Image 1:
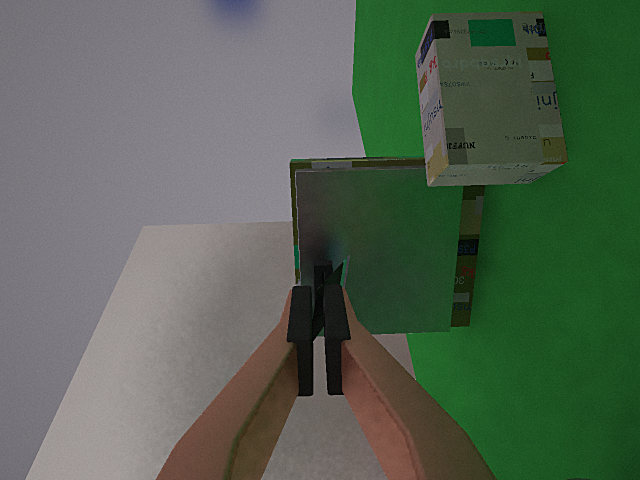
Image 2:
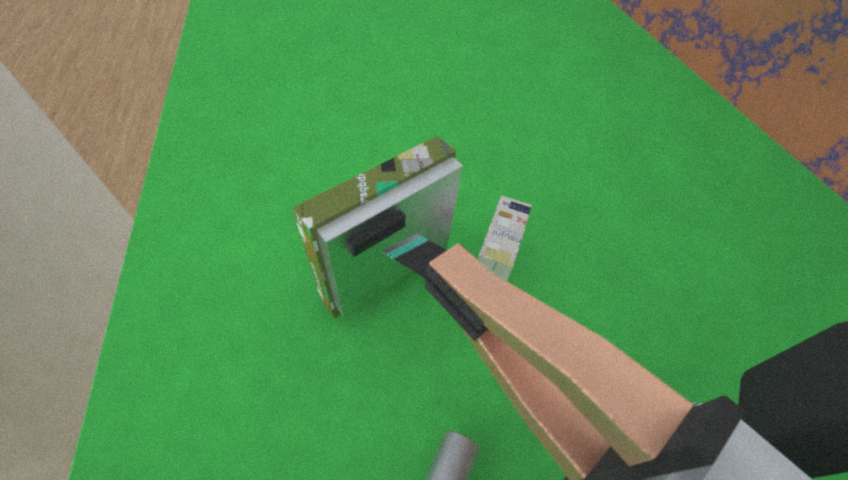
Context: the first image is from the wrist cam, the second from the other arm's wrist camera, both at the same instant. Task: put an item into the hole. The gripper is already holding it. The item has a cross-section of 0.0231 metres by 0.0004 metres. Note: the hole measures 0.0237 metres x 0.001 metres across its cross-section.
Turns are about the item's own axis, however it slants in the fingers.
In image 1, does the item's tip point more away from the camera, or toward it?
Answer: away
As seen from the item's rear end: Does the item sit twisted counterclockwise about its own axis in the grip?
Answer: no
